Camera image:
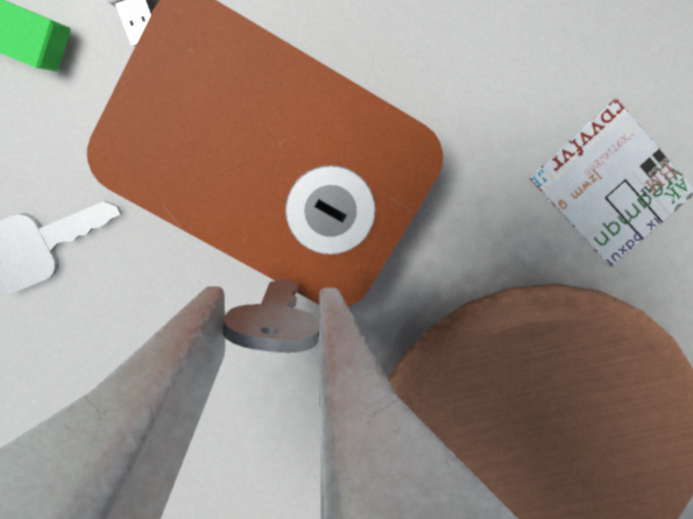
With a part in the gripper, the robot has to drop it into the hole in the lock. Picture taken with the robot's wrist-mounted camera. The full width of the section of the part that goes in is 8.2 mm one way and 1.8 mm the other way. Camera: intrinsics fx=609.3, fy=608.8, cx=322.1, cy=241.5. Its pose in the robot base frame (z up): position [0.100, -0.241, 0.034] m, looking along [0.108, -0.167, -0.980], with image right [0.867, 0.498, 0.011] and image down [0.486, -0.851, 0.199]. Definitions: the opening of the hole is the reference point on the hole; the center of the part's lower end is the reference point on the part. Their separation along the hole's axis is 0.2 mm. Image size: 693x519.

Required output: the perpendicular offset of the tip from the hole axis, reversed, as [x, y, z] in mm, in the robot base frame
[0.7, 23.6, 0.0]
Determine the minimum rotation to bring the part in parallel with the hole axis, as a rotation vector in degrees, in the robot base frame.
[-2, 1, 0]
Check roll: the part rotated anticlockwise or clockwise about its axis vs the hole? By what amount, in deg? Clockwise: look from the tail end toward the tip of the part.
23 deg anticlockwise
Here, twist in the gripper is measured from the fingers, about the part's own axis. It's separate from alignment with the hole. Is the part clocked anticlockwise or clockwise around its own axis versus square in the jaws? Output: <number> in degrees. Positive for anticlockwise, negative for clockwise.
-6
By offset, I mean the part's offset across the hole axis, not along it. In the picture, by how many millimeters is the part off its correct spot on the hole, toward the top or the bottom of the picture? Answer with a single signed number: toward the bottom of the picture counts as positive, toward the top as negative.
+20.1 mm
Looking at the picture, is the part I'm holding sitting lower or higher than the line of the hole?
lower
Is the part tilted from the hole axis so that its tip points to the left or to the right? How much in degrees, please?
2 deg right
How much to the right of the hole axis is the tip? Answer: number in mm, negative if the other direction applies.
-12.4
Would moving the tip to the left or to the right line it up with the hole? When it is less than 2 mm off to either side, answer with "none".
right
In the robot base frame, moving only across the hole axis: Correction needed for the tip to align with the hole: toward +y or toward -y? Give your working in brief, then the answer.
Move to the right ≈ 12.4 mm, along [0.87, 0.50, 0.00]
Move toward the bottom of the picture ≈ -20.1 mm, along [0.50, -0.87, 0.00]
y: 12.4 × 0.5 + -20.1 × -0.87 = 23.7 mm
So: +y
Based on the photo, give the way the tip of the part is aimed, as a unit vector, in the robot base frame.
[0.02, 0.03, -1.00]
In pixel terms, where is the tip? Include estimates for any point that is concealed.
[285, 283]
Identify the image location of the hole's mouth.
[330, 210]
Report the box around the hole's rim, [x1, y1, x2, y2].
[313, 198, 347, 223]
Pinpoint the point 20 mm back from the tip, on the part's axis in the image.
[278, 306]
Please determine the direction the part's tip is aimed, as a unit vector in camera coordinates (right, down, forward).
[0.03, -0.21, 0.98]
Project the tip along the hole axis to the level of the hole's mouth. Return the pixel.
[285, 283]
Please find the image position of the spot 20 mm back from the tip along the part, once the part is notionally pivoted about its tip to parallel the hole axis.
[281, 305]
